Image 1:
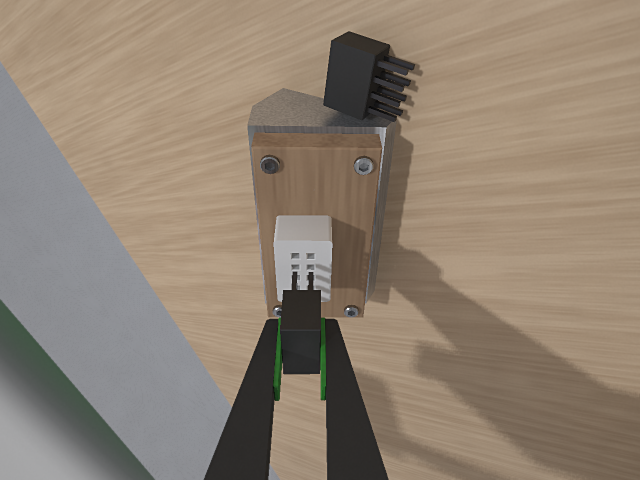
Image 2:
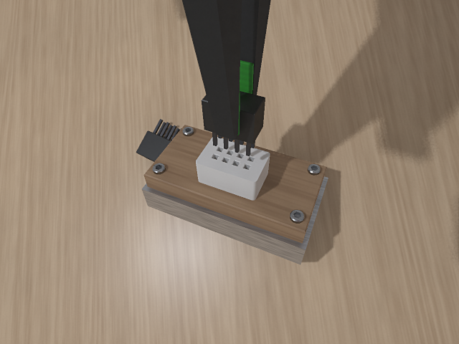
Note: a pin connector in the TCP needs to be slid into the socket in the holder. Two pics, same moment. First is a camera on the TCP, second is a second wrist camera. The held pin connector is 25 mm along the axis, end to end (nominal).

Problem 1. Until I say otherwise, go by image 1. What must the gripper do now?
It's lined up and straight, so slide it straight in.
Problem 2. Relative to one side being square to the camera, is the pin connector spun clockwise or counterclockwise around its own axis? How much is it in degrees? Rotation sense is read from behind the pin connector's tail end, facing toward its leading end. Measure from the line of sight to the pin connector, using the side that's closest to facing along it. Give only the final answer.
2 degrees counterclockwise
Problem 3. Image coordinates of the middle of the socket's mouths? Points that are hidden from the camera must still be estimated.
(303, 273)
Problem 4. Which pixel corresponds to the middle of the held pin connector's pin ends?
(303, 289)
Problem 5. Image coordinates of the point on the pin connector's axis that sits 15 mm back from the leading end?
(302, 326)
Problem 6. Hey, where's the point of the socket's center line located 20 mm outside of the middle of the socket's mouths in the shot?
(301, 319)
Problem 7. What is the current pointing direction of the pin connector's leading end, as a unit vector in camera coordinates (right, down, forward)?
[-0.02, -0.64, 0.77]
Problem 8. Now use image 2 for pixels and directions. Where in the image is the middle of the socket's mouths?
(233, 157)
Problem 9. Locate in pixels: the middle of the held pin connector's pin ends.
(233, 145)
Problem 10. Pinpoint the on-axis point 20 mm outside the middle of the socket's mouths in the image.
(232, 123)
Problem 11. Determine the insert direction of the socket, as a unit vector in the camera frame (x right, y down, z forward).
[0.00, 0.66, 0.75]
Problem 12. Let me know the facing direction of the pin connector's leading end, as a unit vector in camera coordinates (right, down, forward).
[0.00, 0.66, 0.75]
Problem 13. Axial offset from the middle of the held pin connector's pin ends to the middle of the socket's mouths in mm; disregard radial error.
7.5 mm
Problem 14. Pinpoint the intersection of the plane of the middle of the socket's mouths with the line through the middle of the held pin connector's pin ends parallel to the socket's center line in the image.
(234, 157)
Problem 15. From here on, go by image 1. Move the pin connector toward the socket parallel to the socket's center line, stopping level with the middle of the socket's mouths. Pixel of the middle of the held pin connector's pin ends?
(303, 273)
